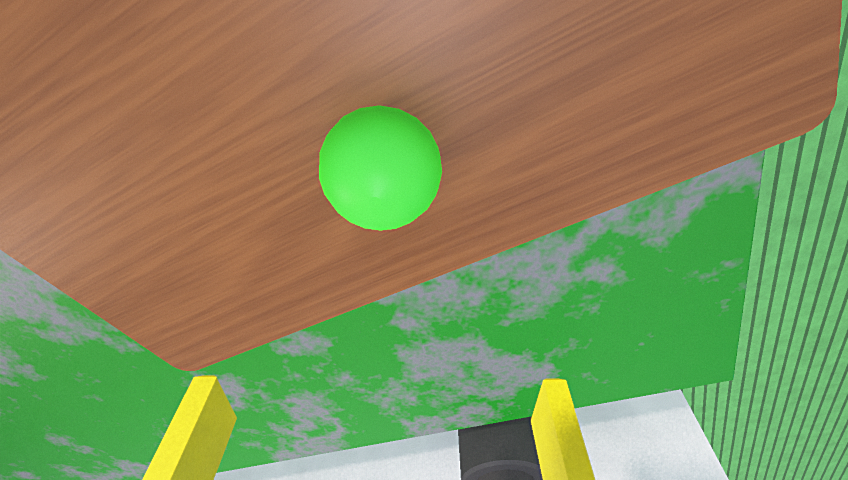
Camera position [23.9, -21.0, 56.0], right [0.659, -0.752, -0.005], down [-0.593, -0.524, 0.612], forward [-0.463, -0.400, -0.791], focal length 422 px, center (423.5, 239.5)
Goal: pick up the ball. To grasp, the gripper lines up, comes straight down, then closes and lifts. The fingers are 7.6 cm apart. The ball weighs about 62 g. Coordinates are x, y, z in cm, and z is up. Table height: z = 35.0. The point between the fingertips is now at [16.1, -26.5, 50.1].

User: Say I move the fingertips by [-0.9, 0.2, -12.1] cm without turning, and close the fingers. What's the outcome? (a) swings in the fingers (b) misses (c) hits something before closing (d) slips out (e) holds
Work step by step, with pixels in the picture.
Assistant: Open fingertips: [308, 175] and [466, 176]
Their height above the table: 3.1 cm
Way in: clear.
The fingers overlap it by 2.8 cm from their tips.
Width at the pads: 5.8 cm
Once gripped, the pads press on it about 10° from head-on.
Weight: about 62 g
Center of mass: [381, 169], 0.3 cm horizontally from the middle of where it's gripped
The pads can hold that.
Answer: e

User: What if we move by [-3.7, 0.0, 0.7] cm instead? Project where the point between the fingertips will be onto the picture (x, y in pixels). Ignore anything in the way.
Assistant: [297, 476]

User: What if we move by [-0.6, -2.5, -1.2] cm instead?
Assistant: [439, 397]
